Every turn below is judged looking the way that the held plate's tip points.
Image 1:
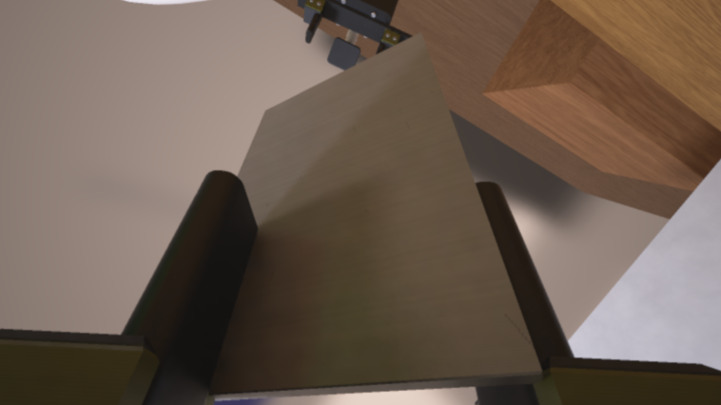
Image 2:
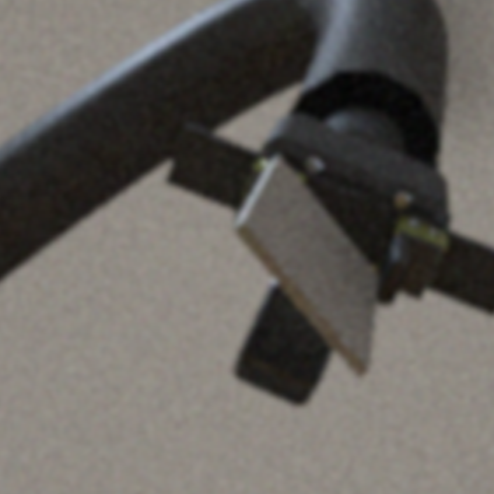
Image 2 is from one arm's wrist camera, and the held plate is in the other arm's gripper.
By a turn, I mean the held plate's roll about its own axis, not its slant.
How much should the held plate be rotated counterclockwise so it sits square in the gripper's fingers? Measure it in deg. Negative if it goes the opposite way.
-29
